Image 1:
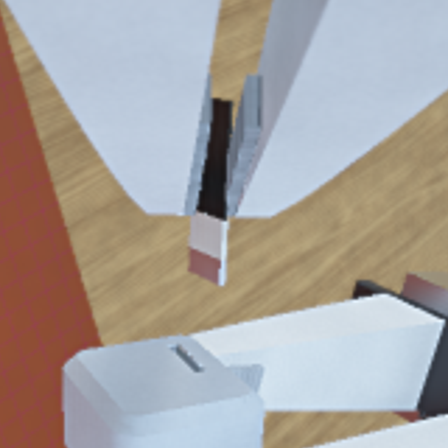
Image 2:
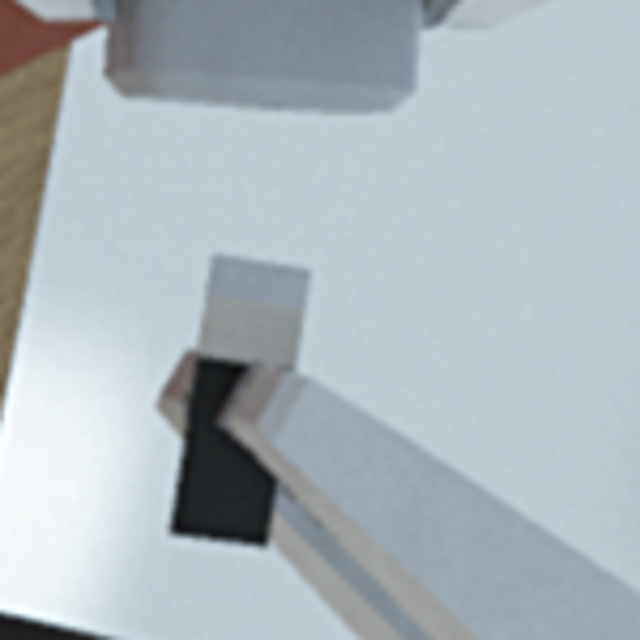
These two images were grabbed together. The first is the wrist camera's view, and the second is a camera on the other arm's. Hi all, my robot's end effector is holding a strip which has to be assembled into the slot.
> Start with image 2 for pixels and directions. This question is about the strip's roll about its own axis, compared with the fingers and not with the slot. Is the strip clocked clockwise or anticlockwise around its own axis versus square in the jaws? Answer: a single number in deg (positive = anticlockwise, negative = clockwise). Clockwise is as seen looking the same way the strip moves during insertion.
27

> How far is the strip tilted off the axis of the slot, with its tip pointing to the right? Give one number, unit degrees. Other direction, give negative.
5

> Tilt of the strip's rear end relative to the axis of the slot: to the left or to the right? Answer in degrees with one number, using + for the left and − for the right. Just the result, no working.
5

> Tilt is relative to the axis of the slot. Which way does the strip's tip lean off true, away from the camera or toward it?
Away

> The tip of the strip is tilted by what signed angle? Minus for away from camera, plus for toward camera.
-4°

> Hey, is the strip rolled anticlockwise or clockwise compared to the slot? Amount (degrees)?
anticlockwise, 2°
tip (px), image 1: (205, 277)
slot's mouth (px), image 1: (186, 357)
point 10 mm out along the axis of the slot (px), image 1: (189, 301)
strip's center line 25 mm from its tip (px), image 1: (213, 115)
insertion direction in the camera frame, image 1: [-0.02, 0.92, 0.38]
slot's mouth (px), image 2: (233, 102)
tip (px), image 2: (262, 261)
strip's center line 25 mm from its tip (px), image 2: (222, 515)
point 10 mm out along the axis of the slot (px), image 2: (226, 203)
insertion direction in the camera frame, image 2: [0.07, -1.00, -0.01]
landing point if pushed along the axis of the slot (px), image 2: (273, 105)
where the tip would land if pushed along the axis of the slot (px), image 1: (201, 366)
